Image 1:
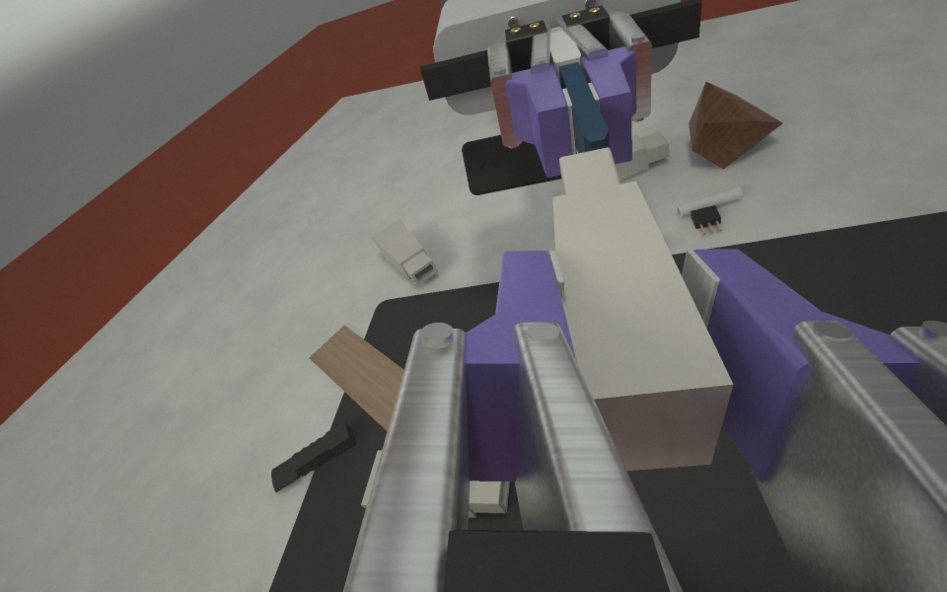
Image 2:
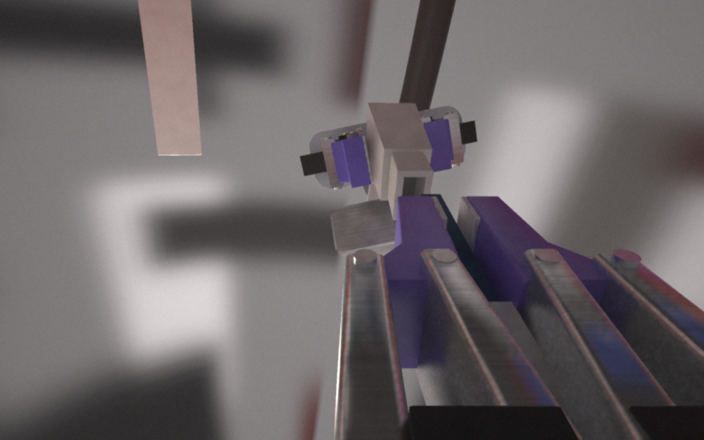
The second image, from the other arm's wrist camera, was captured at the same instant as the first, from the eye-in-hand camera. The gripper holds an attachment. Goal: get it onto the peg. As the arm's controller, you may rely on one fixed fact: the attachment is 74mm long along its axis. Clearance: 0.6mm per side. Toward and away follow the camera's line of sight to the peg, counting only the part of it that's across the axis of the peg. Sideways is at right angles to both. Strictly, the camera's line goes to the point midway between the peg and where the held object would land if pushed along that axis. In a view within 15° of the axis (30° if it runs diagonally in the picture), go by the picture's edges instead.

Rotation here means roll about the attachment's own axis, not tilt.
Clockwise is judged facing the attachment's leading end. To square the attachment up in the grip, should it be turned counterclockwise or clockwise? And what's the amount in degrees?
13° counterclockwise

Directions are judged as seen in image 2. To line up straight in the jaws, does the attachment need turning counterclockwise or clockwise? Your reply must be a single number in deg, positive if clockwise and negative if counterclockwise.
-13

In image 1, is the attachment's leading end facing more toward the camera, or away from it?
Away

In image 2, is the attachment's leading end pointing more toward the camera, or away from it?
Toward
